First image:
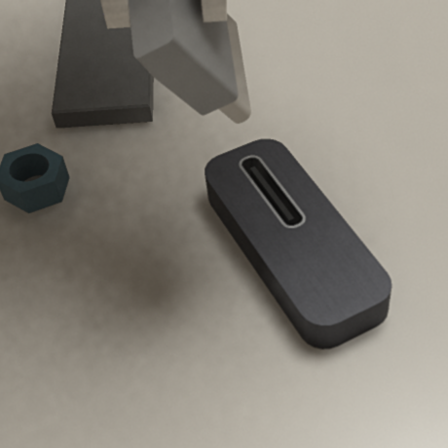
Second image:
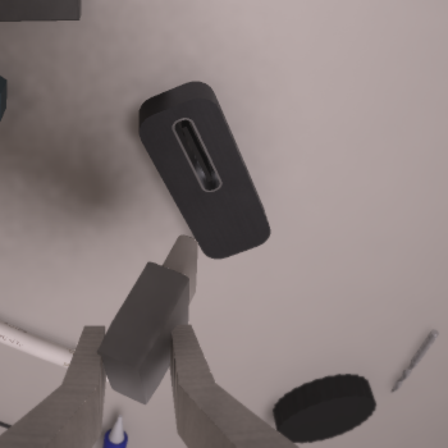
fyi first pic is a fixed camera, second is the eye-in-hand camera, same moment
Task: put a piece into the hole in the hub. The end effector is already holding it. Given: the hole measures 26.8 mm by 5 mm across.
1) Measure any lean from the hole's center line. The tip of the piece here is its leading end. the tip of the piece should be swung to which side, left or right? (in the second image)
left

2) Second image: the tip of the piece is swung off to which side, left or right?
right

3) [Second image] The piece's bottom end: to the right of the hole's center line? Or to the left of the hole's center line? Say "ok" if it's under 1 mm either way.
left

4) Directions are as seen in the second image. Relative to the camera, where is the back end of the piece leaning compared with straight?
Away from the camera

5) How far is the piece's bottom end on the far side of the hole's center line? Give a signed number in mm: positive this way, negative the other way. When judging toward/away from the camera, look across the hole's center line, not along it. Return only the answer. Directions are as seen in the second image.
1.3

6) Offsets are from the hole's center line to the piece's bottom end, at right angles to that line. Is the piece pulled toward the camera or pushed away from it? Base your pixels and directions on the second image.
pushed

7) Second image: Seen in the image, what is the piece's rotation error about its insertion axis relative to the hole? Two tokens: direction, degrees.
clockwise 24

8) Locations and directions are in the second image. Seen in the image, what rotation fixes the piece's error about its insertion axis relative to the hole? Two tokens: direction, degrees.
anticlockwise 24
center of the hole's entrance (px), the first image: [271, 190]
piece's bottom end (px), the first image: [235, 71]
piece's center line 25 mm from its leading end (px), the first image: [166, 6]
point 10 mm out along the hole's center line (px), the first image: [269, 162]
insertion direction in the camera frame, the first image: [0.00, 0.60, 0.80]
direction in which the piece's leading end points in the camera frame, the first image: [0.45, 0.27, 0.85]
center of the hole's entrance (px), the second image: [198, 156]
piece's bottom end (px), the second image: [188, 265]
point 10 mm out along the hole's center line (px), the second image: [202, 177]
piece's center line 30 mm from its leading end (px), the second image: [125, 377]
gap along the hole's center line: 40.6 mm
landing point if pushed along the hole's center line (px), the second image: [175, 164]
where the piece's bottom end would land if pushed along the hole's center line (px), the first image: [247, 199]

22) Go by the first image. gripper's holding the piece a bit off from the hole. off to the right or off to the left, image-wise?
to the left
